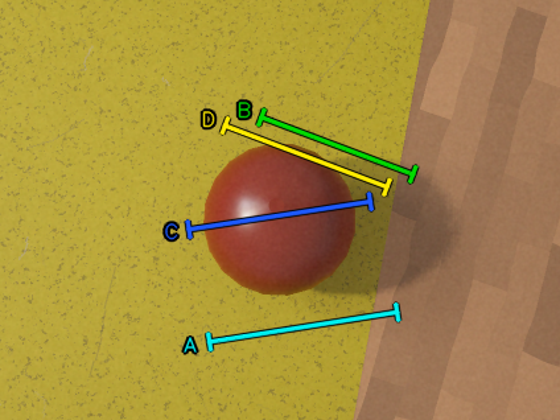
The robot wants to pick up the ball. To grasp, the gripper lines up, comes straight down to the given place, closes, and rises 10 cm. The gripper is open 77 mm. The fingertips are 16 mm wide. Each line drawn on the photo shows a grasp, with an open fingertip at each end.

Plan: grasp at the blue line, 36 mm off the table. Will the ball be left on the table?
No
